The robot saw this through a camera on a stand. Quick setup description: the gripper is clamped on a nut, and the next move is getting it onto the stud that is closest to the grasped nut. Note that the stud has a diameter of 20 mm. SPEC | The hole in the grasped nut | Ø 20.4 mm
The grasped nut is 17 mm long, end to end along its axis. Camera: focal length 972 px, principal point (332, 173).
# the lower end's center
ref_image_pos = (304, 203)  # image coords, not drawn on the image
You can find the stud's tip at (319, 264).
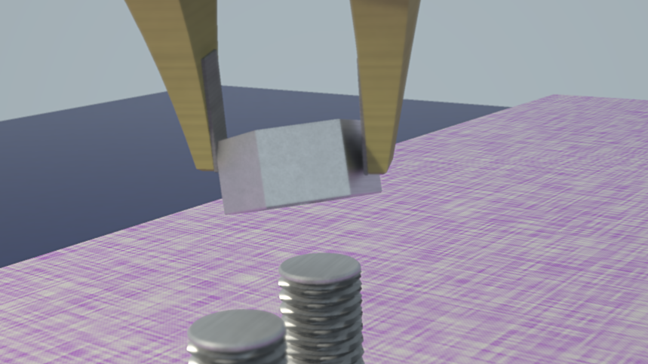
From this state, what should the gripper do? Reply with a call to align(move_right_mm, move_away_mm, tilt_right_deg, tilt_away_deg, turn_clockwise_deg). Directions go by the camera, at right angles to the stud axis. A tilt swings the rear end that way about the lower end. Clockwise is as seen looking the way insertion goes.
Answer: align(3.0, -3.2, 6, -15, 0)
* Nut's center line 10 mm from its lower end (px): (298, 161)
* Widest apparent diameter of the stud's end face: 78 px
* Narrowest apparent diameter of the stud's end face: 24 px
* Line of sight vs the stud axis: 72°
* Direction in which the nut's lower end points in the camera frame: [0.14, 0.99, -0.04]
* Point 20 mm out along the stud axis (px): (316, 181)
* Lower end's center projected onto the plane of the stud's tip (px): (306, 260)
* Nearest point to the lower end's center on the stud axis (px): (317, 206)
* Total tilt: 16°
